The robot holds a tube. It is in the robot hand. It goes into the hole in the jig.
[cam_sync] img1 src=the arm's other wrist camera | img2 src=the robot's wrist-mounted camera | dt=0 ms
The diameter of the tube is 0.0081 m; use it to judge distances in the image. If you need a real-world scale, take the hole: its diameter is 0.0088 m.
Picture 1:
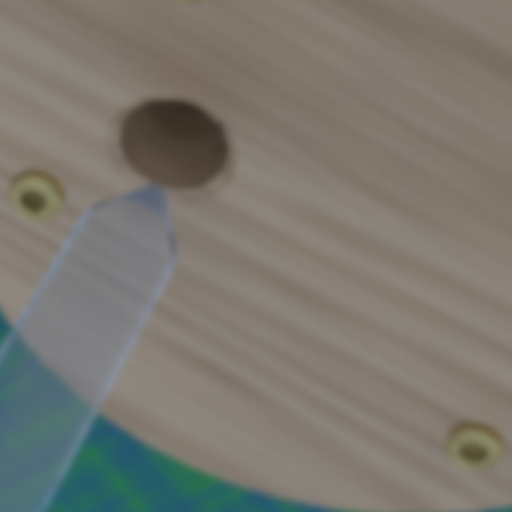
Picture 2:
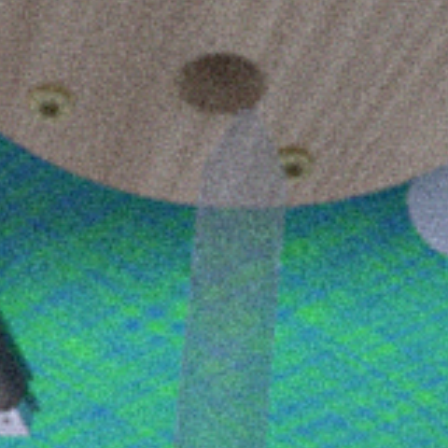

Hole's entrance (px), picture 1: [170, 151]
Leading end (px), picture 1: [154, 195]
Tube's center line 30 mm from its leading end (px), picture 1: [24, 422]
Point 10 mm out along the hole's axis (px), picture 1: [140, 227]
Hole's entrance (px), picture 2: [221, 91]
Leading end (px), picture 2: [249, 113]
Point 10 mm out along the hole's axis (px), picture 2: [220, 172]
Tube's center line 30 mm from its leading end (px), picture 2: [224, 389]
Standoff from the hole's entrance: 2.4 mm
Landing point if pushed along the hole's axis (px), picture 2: [249, 94]
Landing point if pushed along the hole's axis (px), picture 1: [161, 177]

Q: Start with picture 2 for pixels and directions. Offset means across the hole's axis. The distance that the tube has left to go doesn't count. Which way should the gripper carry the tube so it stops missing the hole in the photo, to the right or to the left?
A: It should carry it to the left.

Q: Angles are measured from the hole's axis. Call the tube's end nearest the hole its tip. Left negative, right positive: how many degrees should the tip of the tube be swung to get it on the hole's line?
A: -4°

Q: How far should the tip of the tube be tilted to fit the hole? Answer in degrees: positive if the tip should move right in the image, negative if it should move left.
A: -4°

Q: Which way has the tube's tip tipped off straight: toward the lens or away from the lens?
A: Toward the lens, by 4°.
